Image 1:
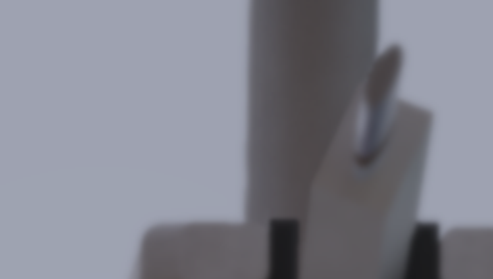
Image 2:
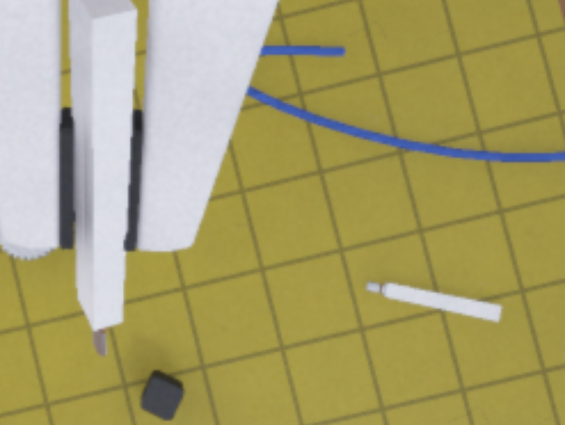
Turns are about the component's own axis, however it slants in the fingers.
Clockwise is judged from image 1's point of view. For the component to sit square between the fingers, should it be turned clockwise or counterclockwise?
Counterclockwise

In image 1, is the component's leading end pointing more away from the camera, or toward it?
Toward
